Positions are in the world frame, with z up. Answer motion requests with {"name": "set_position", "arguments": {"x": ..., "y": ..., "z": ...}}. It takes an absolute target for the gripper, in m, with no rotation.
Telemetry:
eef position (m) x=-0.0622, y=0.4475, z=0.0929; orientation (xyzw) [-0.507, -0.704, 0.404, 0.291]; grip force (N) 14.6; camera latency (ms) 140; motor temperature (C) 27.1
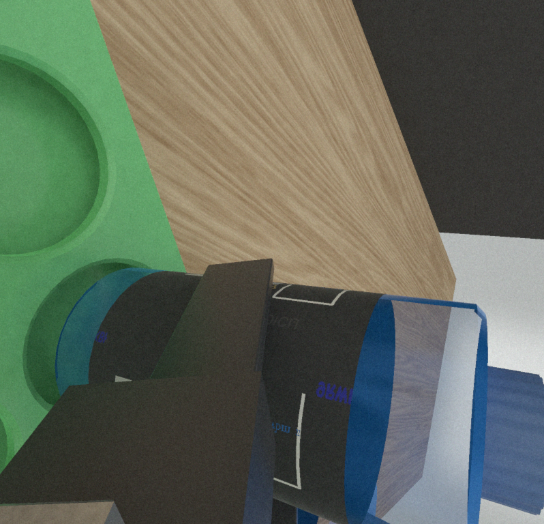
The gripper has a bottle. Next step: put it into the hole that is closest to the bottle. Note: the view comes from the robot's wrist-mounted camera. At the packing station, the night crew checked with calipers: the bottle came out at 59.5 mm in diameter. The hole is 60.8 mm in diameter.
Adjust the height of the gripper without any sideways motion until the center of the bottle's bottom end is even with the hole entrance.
{"name": "set_position", "arguments": {"x": -0.0622, "y": 0.4475, "z": 0.0845}}
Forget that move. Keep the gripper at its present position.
{"name": "set_position", "arguments": {"x": -0.0622, "y": 0.4475, "z": 0.0929}}
